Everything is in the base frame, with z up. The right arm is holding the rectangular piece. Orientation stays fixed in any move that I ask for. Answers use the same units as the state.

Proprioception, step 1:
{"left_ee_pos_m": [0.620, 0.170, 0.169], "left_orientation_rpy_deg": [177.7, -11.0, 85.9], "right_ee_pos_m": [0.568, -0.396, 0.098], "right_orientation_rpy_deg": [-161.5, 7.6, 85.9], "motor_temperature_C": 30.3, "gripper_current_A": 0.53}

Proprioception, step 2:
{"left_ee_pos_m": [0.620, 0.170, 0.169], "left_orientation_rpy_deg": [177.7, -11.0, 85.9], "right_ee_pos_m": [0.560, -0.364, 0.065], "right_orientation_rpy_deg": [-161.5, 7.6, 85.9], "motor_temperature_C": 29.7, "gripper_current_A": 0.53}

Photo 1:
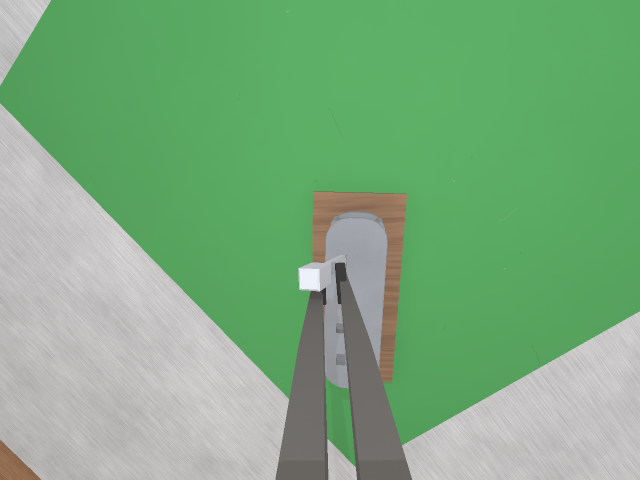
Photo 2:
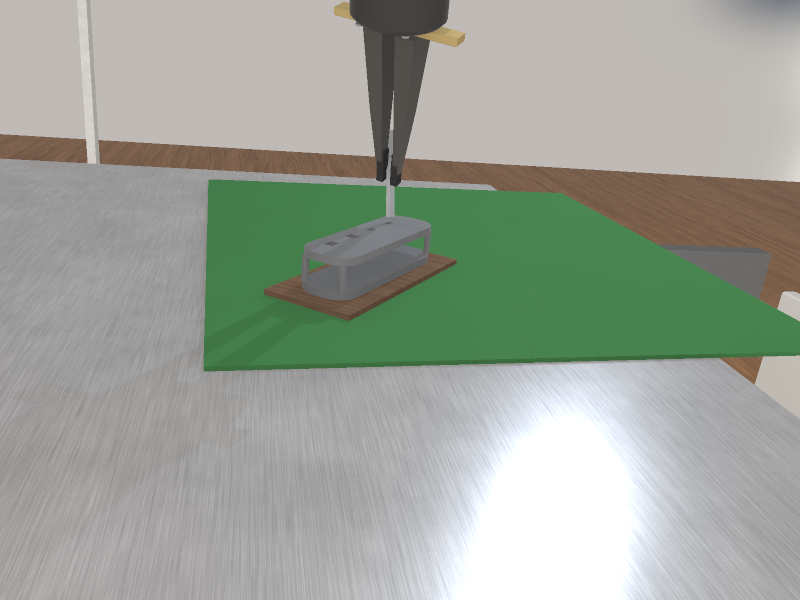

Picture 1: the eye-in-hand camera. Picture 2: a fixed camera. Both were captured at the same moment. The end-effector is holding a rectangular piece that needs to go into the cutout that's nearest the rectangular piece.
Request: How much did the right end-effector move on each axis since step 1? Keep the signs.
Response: [-0.008, 0.032, -0.033]

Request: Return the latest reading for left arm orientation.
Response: [177.7, -11.0, 85.9]
